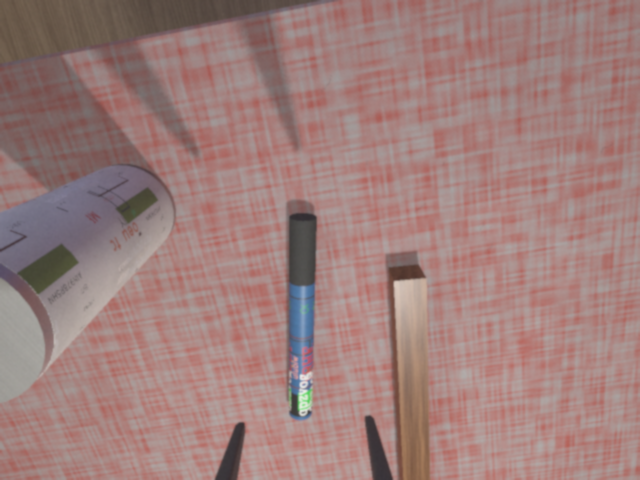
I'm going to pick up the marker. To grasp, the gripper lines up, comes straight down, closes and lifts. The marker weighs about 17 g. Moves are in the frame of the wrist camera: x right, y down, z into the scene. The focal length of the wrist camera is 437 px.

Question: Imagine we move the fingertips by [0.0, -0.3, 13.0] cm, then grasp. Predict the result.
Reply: It's held firmly, and lifts cleanly.

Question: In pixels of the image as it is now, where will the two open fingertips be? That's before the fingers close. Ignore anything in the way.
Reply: [279, 335] and [343, 332]

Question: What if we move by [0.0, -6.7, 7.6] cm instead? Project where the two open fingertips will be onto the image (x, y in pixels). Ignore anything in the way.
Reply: [270, 233] and [349, 229]

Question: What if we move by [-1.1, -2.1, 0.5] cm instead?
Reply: [216, 360] and [332, 354]

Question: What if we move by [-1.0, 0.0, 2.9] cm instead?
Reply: [231, 396] and [331, 391]

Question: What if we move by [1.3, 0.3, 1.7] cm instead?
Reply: [286, 415] and [394, 409]

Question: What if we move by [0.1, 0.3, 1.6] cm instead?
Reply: [254, 414] and [361, 409]

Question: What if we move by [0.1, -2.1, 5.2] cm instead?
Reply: [267, 333] and [356, 328]

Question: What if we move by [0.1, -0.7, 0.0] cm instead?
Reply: [248, 405] and [367, 398]
